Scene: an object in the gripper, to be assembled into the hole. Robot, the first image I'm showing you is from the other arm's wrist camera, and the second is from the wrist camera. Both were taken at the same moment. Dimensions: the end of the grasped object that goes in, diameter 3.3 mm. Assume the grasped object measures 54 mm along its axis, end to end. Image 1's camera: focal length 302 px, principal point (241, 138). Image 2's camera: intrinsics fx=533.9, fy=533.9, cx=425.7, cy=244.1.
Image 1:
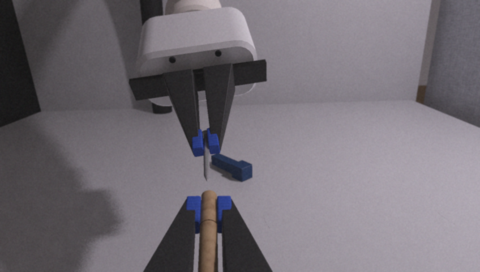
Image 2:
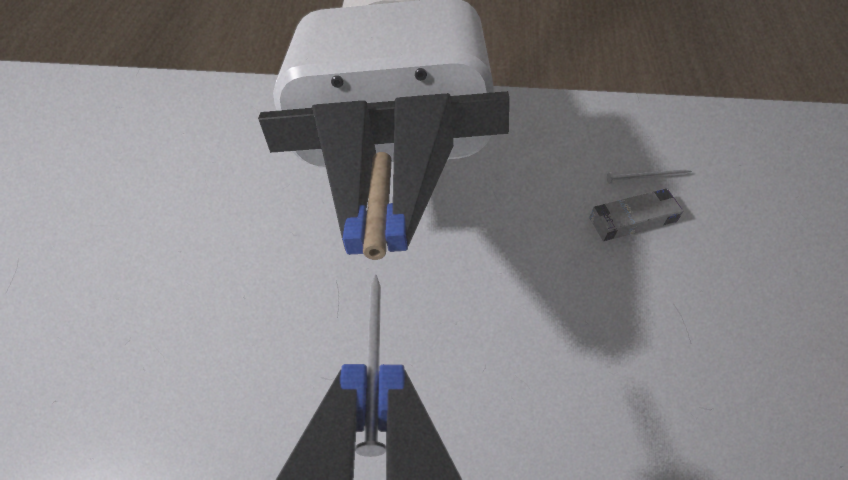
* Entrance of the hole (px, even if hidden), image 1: (209, 195)
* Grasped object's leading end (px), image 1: (206, 180)
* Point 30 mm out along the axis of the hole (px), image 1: (209, 161)
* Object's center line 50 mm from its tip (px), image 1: (206, 137)
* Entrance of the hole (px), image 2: (374, 252)
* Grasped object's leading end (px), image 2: (375, 274)
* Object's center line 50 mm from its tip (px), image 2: (371, 434)
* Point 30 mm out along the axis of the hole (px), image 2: (368, 329)
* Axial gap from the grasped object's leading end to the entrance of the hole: 10.4 mm
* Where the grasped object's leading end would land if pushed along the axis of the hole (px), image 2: (377, 250)
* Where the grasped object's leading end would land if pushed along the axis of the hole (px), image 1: (206, 194)
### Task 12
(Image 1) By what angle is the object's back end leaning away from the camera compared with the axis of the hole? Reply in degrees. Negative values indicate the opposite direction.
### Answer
3
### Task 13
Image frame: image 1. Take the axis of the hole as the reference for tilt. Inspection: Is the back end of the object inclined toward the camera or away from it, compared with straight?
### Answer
The back end is inclined 3° away from the camera.
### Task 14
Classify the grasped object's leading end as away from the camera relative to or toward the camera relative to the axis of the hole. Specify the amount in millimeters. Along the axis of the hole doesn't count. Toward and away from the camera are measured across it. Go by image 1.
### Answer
Toward, 0.9 mm
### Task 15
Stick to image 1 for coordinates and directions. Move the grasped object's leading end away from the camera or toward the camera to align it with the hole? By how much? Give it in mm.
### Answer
Away, 0.9 mm
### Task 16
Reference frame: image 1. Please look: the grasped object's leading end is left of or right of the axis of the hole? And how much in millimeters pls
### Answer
Left, 1.2 mm
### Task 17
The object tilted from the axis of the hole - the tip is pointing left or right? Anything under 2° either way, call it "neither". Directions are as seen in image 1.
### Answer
neither
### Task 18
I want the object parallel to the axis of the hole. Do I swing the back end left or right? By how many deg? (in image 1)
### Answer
Right, 1°
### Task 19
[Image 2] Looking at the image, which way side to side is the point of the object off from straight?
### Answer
Left
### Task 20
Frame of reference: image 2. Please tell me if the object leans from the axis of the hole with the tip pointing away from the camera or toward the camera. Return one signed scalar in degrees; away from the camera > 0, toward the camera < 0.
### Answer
-3
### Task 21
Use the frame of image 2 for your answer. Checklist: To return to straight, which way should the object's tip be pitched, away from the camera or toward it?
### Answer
The tip should be pitched 3° away from the camera.
